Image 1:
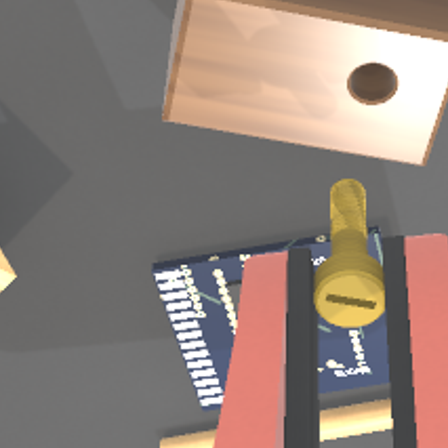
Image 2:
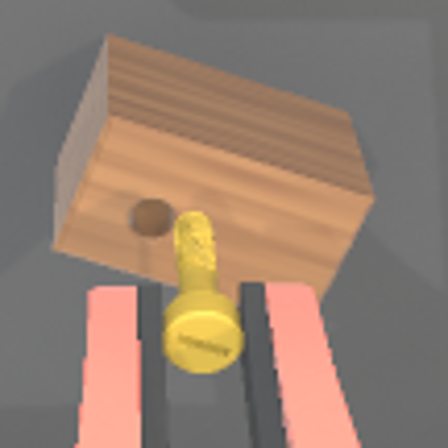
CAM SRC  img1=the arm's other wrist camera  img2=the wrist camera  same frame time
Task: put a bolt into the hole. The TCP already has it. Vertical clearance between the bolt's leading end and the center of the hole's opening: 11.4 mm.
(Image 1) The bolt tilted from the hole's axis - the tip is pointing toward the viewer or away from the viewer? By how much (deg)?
away, 3°
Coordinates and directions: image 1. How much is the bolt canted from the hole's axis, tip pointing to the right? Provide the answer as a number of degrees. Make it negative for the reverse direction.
0
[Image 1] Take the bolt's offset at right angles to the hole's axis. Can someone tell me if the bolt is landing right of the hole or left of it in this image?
It's landing left of it.
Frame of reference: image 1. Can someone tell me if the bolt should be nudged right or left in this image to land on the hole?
It should be nudged right.
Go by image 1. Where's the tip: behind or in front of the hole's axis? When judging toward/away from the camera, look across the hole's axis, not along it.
behind
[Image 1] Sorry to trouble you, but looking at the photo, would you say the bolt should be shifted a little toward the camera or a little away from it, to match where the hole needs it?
toward
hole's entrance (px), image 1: (372, 83)
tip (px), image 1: (347, 192)
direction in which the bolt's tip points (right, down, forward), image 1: [-0.01, -0.59, 0.81]
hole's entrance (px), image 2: (151, 220)
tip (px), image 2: (193, 226)
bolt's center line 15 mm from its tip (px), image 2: (200, 316)
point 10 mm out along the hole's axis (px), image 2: (154, 269)
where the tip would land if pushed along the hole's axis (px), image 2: (187, 171)
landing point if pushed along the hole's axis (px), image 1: (345, 131)
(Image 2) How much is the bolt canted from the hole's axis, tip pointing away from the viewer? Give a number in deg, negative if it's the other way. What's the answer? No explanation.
-3
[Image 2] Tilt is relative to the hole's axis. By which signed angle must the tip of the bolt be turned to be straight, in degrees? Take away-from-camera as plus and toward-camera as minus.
+3°
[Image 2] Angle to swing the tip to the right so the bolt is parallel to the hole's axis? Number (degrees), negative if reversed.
0
